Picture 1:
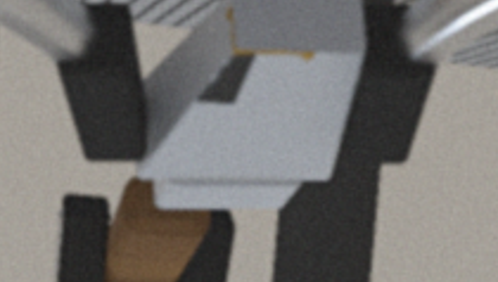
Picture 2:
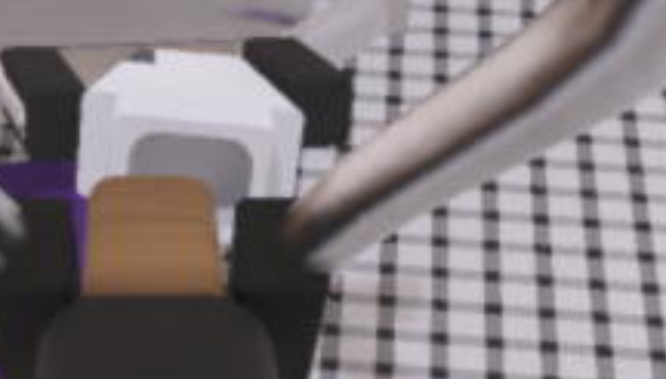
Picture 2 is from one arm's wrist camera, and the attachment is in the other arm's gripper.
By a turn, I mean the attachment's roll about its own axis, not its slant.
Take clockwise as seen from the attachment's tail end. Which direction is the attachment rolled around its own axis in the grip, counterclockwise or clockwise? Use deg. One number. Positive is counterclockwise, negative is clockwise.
4
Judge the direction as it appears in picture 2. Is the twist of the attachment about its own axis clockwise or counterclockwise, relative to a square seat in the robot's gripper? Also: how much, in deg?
4° clockwise
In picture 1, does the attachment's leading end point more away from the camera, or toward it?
away
